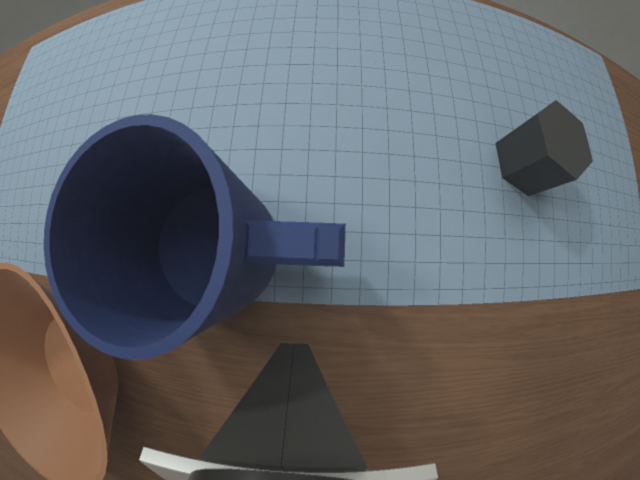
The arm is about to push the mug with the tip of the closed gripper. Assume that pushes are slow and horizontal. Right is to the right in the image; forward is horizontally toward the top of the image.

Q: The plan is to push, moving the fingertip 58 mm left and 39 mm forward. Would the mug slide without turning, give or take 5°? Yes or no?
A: No

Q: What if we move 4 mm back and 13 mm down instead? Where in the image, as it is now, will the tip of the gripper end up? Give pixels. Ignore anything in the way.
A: (297, 350)

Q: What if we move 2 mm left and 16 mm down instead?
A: (293, 340)

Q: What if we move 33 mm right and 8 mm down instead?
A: (367, 344)

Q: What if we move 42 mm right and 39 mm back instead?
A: (385, 423)

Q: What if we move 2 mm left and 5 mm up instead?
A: (289, 352)

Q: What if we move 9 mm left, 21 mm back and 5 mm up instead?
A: (275, 395)
